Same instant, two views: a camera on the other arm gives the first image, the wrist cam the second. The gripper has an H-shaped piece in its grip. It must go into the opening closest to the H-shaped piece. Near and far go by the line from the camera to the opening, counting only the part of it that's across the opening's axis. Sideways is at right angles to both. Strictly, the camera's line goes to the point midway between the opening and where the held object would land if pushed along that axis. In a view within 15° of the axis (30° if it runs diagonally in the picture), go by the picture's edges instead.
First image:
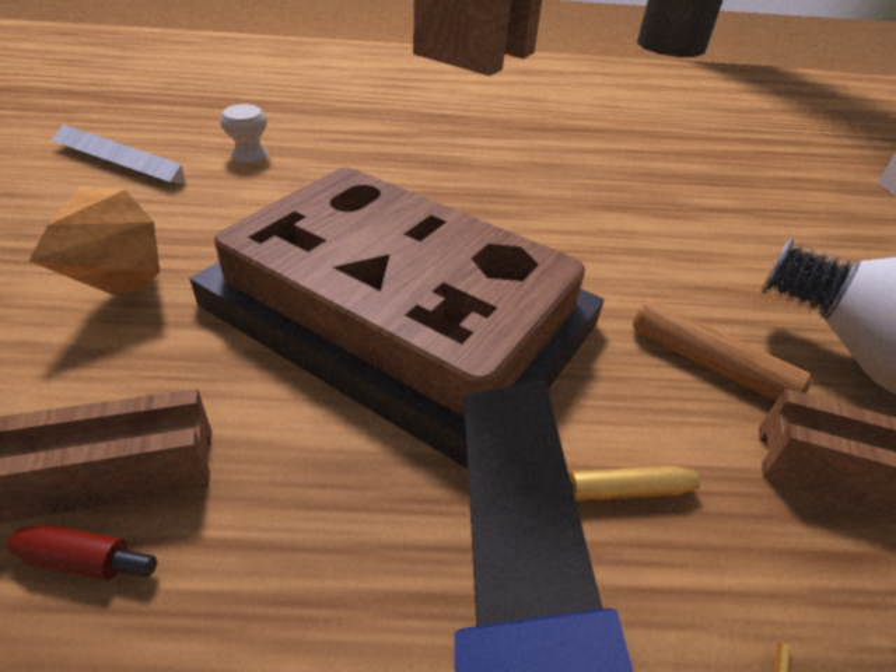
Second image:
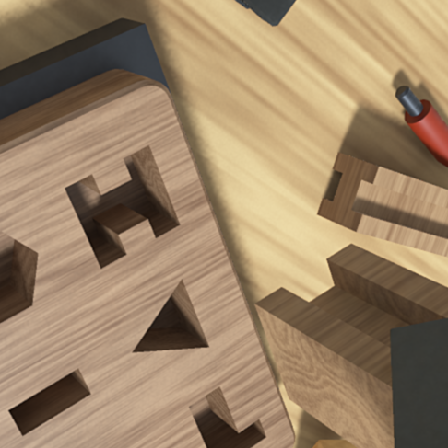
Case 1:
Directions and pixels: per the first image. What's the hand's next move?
It's lined up and straight, so slide it straight in.
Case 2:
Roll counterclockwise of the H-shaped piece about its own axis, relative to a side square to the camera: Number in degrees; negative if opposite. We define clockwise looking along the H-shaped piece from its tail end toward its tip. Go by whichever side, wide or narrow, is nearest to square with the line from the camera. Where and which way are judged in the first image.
-30
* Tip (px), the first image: (474, 53)
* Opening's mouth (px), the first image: (451, 311)
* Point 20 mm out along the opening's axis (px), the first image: (455, 264)
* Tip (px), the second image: (320, 321)
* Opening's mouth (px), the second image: (125, 207)
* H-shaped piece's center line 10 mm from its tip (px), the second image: (353, 340)
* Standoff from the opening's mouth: 84 mm
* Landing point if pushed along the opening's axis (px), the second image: (124, 206)
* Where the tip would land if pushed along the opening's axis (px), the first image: (452, 311)
